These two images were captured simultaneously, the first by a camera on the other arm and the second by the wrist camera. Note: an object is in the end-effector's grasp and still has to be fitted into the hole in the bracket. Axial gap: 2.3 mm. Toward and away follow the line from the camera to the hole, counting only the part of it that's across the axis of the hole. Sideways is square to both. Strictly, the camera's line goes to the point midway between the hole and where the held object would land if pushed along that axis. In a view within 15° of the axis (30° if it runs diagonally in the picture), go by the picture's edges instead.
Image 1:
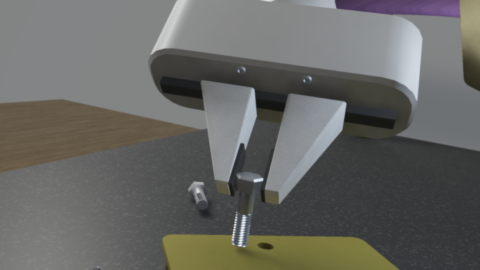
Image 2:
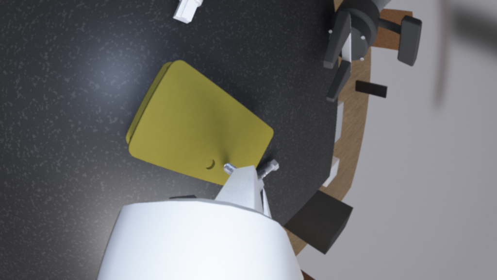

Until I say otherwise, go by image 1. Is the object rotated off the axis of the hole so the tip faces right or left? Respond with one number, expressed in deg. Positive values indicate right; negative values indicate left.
-1
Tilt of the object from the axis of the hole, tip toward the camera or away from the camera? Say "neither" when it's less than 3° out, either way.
neither
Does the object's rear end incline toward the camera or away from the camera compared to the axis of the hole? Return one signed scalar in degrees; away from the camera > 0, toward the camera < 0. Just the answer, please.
0
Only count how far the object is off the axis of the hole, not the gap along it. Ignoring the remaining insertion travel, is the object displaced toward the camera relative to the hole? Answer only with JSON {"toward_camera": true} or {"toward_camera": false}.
{"toward_camera": true}
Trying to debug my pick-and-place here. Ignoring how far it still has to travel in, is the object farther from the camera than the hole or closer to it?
Closer
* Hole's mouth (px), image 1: [265, 246]
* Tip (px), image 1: [239, 244]
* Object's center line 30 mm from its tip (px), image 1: [248, 185]
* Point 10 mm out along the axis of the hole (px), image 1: [268, 227]
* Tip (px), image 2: [227, 167]
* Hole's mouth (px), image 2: [210, 164]
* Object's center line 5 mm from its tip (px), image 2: [231, 169]
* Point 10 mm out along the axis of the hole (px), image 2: [217, 170]
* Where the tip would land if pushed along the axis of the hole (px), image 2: [225, 165]
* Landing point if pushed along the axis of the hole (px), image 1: [238, 248]
